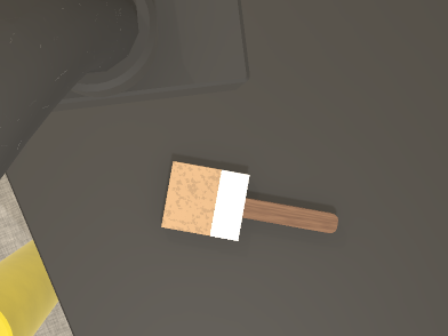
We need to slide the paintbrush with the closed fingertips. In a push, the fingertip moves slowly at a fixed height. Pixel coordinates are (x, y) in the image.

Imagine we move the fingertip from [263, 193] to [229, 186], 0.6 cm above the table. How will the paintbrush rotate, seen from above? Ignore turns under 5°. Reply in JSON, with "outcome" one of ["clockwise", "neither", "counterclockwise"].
{"outcome": "counterclockwise"}

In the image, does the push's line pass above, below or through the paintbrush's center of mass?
Above it

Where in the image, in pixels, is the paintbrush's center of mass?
[232, 205]

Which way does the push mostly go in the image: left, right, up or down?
left
